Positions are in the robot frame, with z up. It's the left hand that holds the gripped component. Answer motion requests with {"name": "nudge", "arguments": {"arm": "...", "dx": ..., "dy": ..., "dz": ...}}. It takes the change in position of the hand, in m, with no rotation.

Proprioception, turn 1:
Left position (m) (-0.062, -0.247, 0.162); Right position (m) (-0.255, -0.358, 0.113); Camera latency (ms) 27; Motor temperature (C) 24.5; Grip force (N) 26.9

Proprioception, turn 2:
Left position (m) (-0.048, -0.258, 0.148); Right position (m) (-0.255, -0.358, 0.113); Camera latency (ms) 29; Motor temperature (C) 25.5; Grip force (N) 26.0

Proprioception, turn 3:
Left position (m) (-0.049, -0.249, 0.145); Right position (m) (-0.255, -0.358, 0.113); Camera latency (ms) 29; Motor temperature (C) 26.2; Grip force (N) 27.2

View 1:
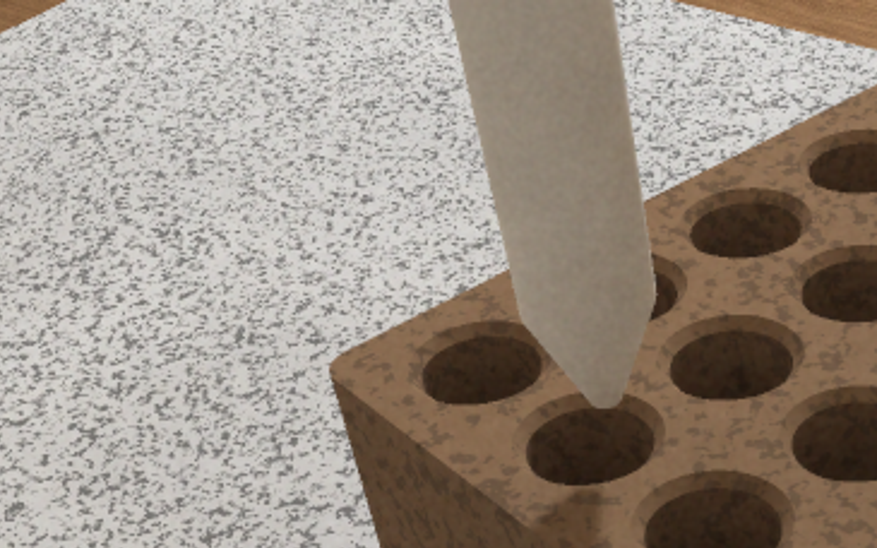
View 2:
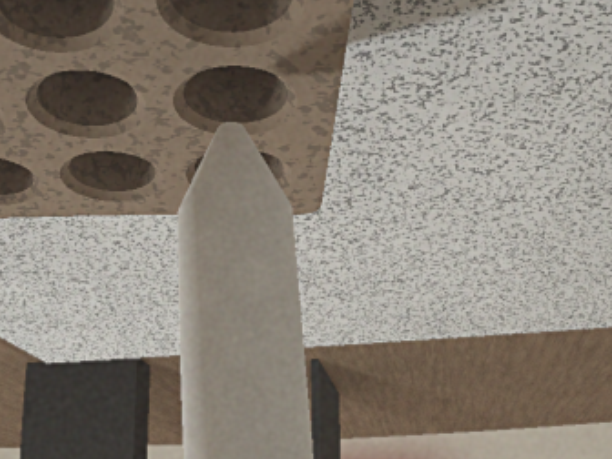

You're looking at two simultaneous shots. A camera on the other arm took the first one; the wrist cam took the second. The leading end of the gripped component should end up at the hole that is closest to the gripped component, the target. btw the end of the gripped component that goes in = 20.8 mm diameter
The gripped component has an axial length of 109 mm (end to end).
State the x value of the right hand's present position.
-0.255 m
